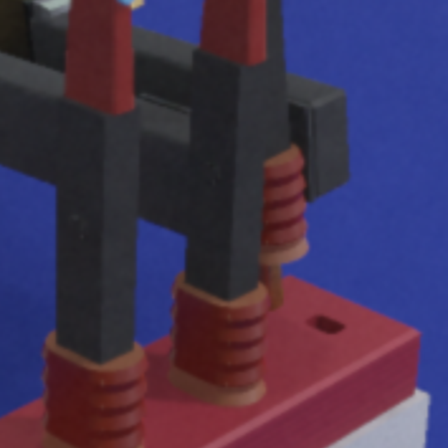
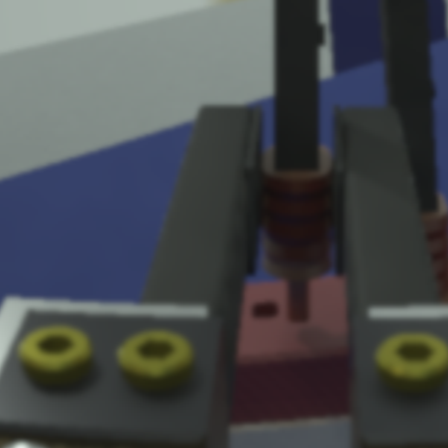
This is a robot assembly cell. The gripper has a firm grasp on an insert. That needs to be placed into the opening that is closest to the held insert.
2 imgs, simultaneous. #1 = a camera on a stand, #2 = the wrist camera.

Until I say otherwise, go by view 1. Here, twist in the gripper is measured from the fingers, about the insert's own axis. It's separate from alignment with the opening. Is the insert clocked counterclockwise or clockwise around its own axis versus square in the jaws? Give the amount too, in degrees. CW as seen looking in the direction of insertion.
0°
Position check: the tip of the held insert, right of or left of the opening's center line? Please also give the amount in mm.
Left, 8.9 mm
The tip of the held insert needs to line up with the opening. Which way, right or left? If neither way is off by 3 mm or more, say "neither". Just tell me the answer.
Right
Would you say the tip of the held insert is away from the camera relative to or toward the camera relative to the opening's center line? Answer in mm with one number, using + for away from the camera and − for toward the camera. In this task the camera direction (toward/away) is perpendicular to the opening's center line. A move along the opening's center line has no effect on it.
0.5
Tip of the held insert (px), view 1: (266, 303)
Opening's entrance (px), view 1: (325, 324)
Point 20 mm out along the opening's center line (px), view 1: (334, 201)
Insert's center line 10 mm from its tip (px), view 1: (261, 243)
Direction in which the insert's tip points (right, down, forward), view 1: [0.03, 0.89, 0.46]
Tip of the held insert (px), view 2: (298, 314)
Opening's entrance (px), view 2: (265, 309)
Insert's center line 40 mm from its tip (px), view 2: (296, 54)
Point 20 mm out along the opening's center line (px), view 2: (251, 189)
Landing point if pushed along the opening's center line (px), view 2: (300, 328)
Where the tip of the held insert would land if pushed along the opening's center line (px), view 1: (265, 318)
